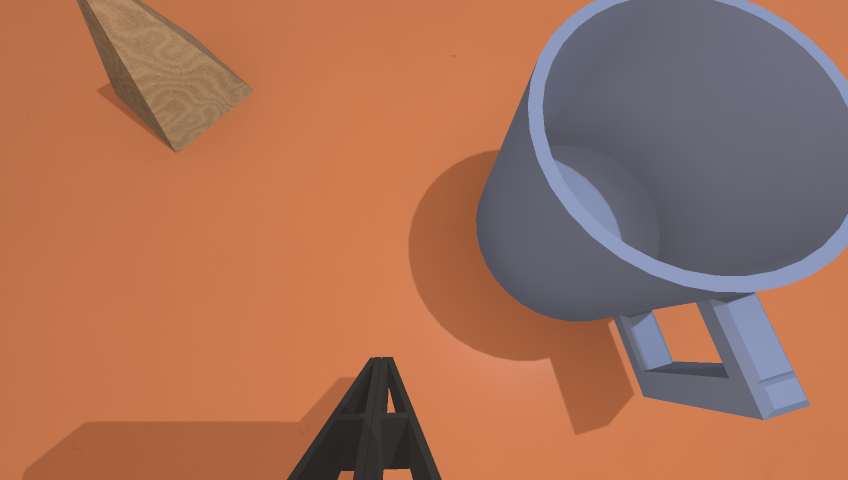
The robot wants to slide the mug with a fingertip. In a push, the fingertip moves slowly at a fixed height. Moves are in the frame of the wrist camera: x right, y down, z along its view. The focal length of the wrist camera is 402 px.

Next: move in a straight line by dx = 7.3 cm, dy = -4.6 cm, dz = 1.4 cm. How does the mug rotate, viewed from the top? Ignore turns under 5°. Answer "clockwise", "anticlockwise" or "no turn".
no turn

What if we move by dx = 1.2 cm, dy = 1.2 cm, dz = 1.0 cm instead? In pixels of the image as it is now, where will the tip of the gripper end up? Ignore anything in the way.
(422, 397)

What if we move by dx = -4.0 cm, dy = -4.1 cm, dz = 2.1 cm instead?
(276, 234)

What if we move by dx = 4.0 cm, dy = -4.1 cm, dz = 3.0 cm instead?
(496, 236)

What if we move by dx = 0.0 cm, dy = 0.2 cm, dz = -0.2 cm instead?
(381, 379)
